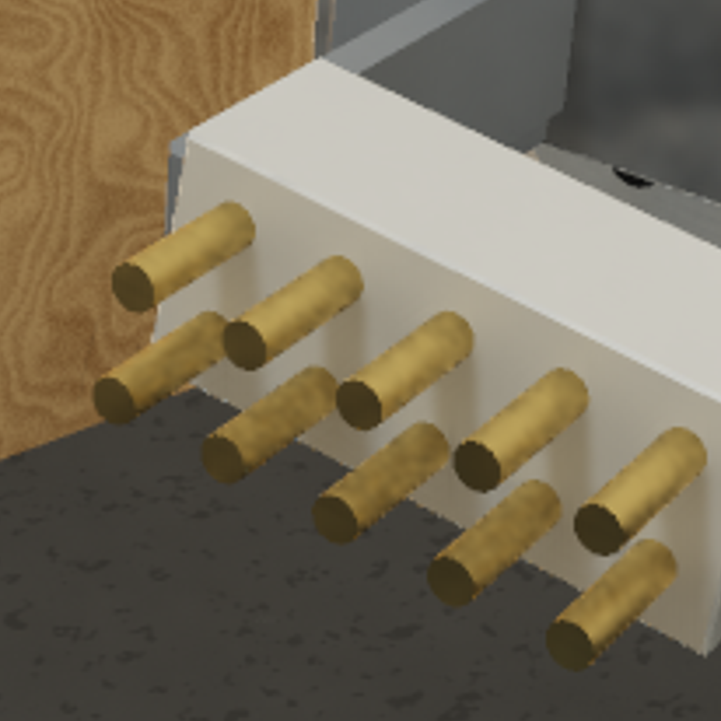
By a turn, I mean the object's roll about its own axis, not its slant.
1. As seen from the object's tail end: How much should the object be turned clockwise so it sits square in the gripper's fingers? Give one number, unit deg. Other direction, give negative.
6

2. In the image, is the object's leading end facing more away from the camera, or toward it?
toward

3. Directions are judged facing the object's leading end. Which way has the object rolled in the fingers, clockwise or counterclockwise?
clockwise
